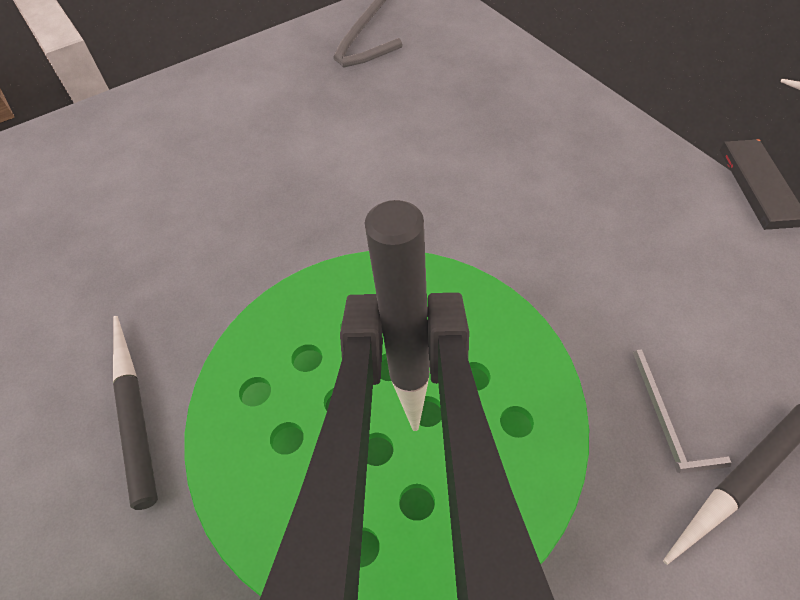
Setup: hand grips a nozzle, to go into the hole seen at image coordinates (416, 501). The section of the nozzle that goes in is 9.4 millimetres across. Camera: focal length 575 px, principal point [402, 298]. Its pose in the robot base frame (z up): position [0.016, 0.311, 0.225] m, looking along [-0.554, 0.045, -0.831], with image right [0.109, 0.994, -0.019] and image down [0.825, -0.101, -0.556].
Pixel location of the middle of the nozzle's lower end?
[415, 428]

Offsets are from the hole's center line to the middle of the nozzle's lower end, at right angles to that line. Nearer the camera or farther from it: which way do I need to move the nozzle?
Nearer the camera.

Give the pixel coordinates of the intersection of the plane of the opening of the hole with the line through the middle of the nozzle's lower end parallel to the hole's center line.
[415, 457]

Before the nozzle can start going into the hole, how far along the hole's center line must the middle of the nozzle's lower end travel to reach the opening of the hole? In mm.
Hard to tell when looking along the axis: about 17 to 37 mm. A look from the side would help.

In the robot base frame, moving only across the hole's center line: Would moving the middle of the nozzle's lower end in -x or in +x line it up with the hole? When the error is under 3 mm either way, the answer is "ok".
+x

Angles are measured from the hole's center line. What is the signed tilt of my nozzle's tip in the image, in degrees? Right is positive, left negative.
2°

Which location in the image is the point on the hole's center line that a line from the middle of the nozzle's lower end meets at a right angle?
[417, 476]

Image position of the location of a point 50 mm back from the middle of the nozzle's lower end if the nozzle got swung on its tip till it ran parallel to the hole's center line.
[415, 343]

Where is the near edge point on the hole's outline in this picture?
[416, 520]

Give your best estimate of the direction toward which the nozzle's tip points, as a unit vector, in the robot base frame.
[0.01, 0.04, -1.00]

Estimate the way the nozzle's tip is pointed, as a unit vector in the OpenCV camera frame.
[0.06, 0.56, 0.83]
